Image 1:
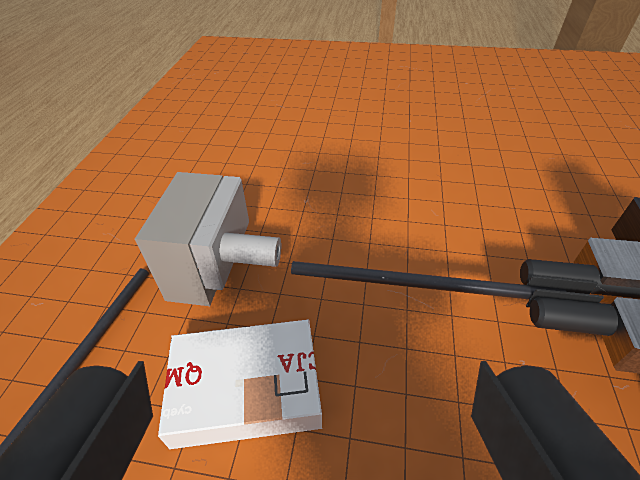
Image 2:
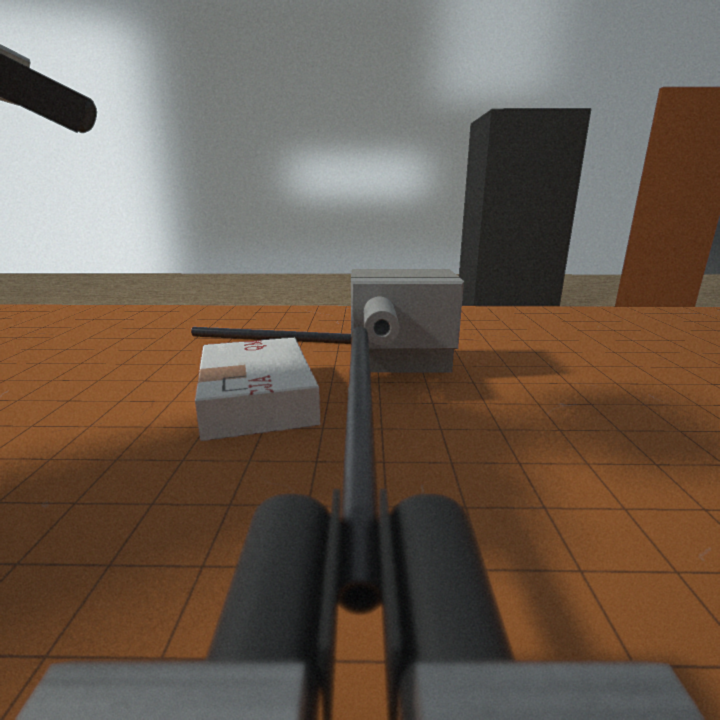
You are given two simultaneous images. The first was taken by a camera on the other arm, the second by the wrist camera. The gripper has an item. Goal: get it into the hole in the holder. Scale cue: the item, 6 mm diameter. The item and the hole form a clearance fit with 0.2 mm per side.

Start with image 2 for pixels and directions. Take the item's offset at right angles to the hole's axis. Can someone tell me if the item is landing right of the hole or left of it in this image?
It's landing left of it.

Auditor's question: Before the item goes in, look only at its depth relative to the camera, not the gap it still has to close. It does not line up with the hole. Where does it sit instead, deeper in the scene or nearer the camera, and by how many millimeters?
Nearer the camera, 0.8 mm
